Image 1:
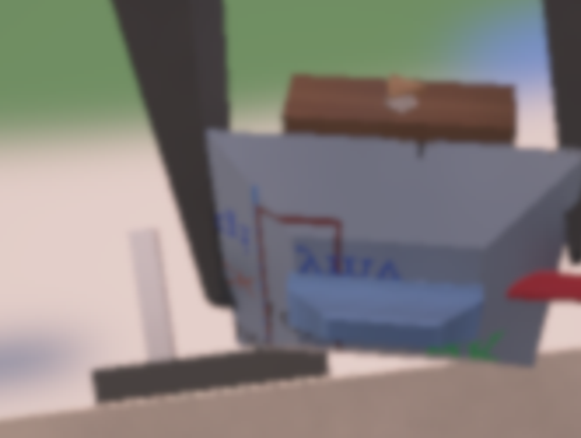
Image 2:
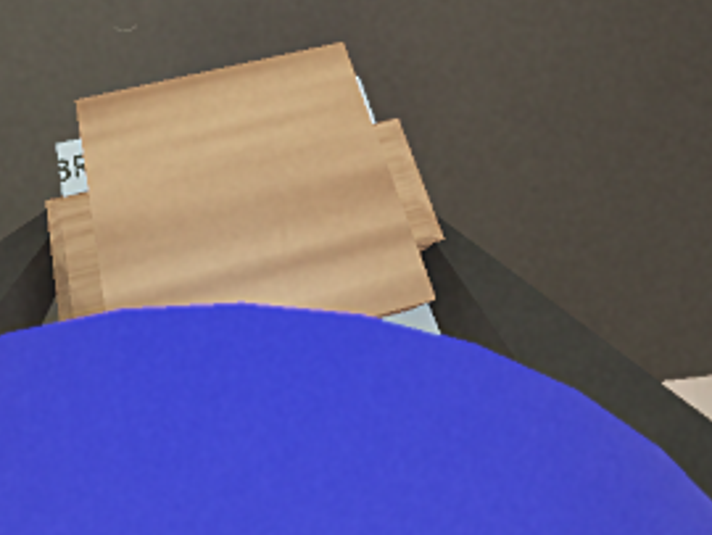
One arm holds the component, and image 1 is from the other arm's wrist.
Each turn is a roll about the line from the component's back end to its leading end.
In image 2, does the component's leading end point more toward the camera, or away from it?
away
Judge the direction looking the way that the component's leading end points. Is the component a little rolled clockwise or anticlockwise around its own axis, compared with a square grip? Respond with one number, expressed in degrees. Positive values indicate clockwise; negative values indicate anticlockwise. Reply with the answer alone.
-15
